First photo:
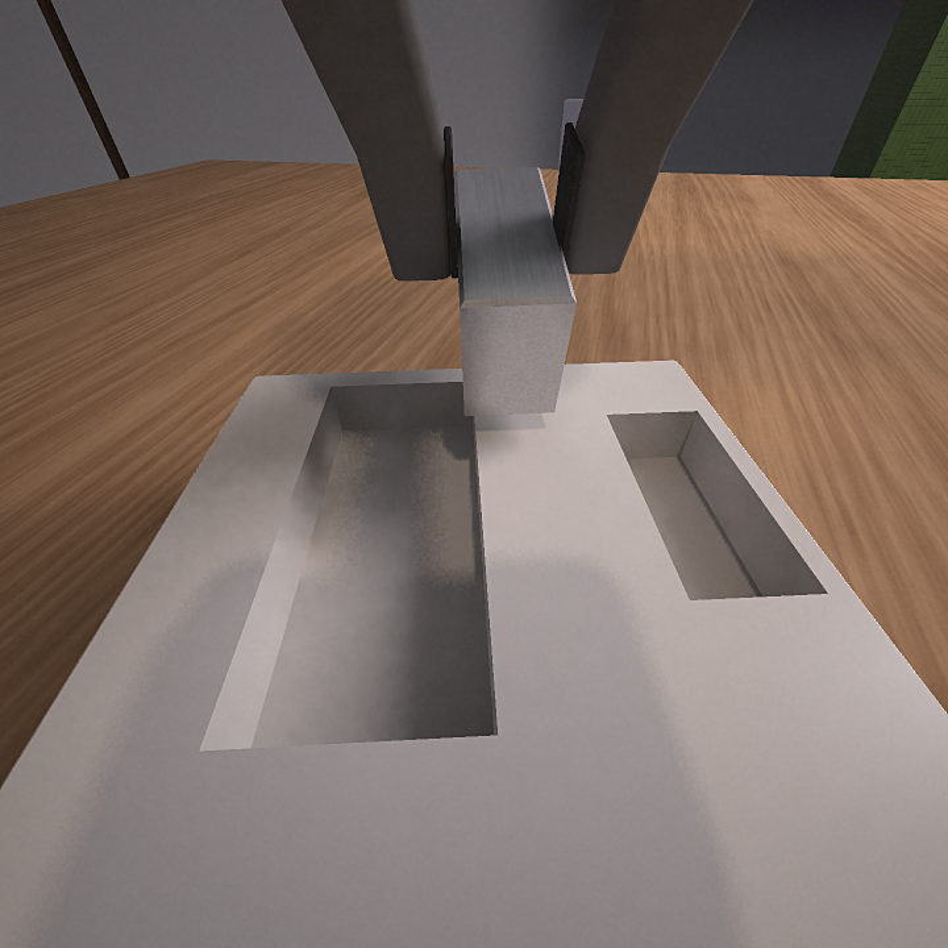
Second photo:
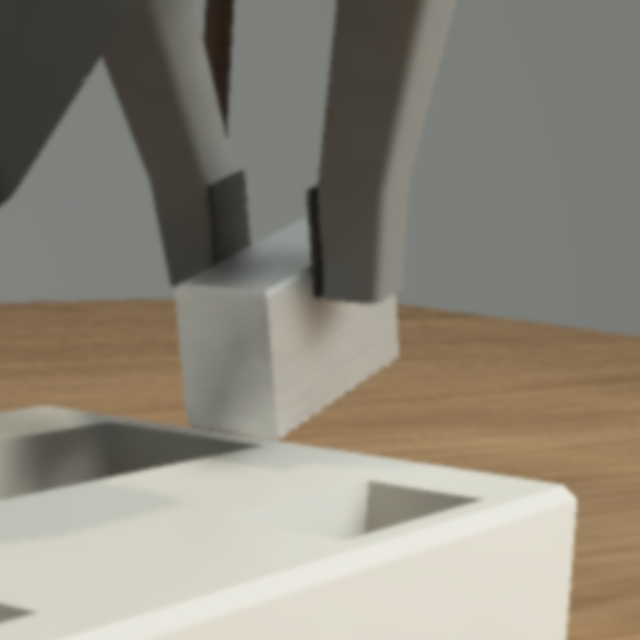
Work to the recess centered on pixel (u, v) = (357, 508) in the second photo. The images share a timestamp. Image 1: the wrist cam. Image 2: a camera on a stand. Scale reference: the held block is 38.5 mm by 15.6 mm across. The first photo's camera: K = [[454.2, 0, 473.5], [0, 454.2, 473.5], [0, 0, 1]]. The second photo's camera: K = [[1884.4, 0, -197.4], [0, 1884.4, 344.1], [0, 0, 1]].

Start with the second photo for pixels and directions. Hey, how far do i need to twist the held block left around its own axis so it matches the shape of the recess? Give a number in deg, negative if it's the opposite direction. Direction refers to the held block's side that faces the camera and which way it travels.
0
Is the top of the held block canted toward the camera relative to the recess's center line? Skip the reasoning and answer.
yes
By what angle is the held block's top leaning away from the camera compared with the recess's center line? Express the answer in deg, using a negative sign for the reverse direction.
-13
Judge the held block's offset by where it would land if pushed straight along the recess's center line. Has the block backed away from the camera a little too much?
Yes
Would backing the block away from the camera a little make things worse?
Yes
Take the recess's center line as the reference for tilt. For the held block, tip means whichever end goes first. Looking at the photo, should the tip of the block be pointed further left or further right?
It should be pointed further left.
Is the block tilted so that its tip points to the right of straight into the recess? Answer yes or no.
yes
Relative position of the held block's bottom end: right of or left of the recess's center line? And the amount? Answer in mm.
left, 10 mm
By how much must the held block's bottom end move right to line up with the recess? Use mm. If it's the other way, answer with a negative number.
10
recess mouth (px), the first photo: (694, 485)
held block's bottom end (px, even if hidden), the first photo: (500, 342)
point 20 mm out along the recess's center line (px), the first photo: (742, 373)
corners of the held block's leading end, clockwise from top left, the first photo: (461, 286), (526, 284), (549, 412), (468, 415)
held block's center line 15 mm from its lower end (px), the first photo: (504, 272)
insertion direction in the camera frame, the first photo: [0.02, 0.74, 0.67]
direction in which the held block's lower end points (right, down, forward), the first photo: [0.01, 0.55, 0.83]
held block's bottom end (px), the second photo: (296, 393)
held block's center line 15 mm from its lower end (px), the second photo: (289, 303)
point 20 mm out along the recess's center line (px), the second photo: (367, 361)
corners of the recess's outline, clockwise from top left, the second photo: (221, 517), (368, 480), (485, 499), (345, 540)
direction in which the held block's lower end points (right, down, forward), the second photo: [0.15, 0.95, 0.29]
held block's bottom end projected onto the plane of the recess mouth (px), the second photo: (292, 452)
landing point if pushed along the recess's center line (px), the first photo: (499, 383)
